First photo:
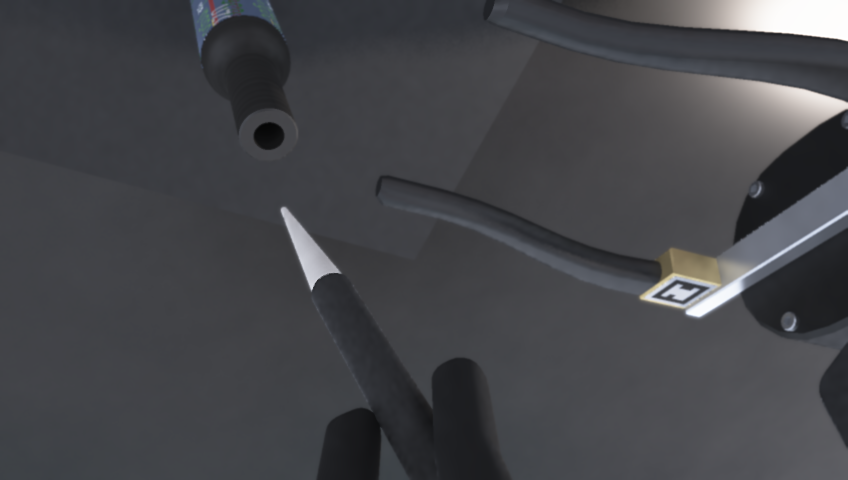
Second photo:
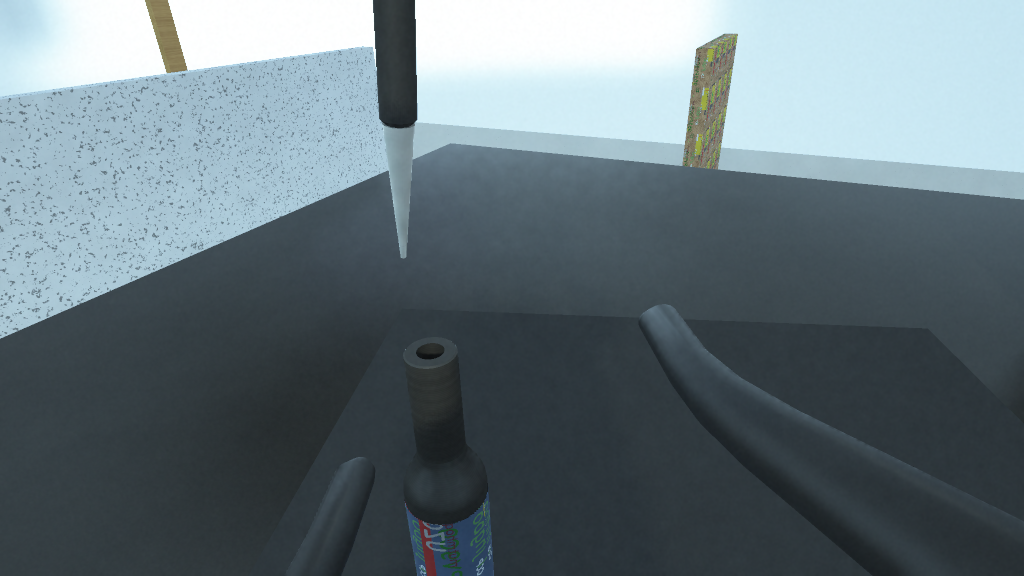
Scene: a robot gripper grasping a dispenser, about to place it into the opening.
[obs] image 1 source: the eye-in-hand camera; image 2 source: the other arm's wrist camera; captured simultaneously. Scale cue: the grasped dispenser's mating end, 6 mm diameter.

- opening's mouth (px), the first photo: (269, 136)
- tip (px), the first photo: (283, 209)
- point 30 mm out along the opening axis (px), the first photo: (290, 207)
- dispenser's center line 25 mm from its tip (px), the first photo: (322, 275)
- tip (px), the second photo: (403, 256)
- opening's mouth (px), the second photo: (430, 351)
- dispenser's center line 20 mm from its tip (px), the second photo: (400, 169)
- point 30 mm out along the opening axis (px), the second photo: (416, 235)
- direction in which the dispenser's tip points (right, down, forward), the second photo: [-0.08, 0.84, 0.54]
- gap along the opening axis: 25 mm
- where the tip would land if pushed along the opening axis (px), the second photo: (416, 352)
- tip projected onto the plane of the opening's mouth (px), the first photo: (266, 150)
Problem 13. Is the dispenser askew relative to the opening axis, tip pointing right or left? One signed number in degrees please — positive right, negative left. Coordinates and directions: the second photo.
-5
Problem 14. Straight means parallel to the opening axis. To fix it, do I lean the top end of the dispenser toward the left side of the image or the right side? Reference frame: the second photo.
Left side
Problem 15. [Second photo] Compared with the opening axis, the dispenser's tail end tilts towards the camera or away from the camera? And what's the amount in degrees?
6° towards
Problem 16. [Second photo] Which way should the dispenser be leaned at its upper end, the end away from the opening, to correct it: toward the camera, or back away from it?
Back away from it
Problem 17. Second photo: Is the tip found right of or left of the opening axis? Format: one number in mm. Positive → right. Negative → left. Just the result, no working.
-3
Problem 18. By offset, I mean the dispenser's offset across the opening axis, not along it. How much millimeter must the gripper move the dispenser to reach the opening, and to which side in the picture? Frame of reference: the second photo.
3 mm to the right
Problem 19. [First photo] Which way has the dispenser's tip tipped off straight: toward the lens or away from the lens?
Away from the lens, by 3°.
